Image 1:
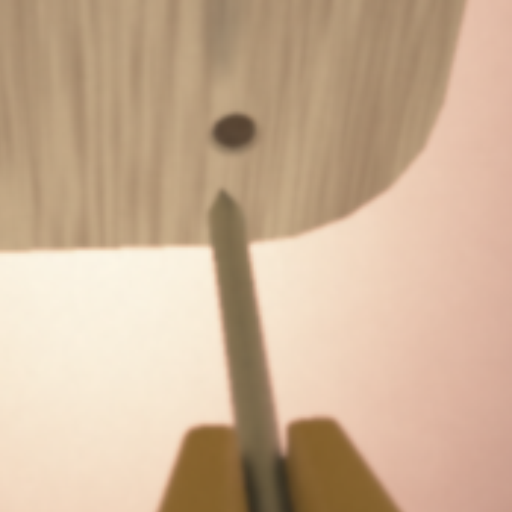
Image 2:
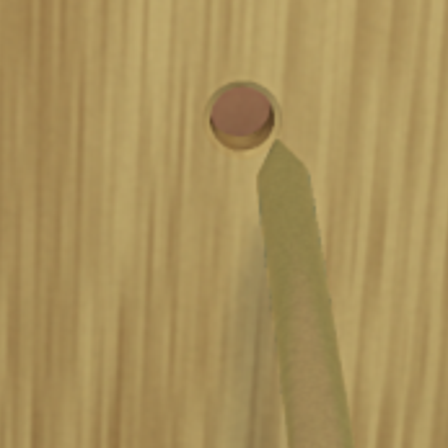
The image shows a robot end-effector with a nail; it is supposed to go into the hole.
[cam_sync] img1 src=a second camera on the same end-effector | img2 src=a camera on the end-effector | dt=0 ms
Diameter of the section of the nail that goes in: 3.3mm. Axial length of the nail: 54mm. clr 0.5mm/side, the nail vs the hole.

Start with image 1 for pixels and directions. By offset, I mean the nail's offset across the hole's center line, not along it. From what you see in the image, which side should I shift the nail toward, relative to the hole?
The right
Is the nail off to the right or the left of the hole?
It's off to the left.
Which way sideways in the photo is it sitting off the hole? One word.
left
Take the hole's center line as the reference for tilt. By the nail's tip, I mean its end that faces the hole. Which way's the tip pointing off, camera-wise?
Away from the camera.
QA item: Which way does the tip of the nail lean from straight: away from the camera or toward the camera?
The tip leans 16° away from the camera.
